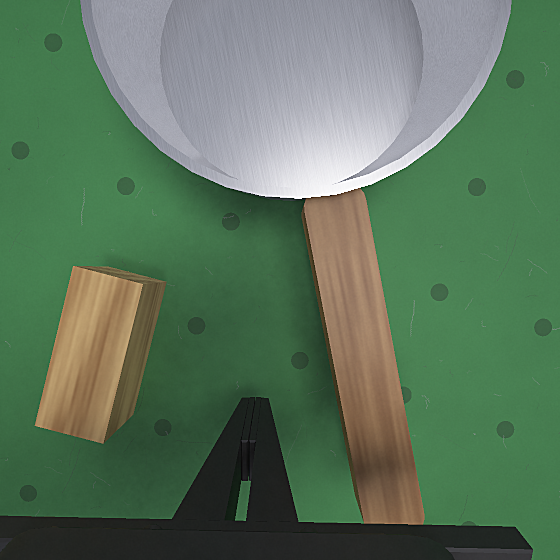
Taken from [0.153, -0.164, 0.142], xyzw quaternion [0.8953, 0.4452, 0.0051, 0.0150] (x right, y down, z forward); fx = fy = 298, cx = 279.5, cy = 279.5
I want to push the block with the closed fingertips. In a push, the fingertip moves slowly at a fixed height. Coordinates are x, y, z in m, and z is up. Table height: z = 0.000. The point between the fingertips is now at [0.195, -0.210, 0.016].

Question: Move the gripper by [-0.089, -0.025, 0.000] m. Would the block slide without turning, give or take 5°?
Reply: No.
